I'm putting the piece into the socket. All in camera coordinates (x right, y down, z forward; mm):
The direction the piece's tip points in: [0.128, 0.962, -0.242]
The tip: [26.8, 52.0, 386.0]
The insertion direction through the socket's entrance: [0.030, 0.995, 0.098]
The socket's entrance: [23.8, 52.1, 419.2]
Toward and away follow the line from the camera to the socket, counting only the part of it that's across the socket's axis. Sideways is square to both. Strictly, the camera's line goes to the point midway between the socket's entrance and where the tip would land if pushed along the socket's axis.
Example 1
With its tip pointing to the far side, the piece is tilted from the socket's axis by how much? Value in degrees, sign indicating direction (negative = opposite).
-19
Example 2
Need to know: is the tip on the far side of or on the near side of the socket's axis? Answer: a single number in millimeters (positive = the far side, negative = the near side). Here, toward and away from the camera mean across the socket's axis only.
-33
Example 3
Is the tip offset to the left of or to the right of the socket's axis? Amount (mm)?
Right, 5 mm
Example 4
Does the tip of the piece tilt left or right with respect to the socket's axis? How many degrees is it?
Right, 7°
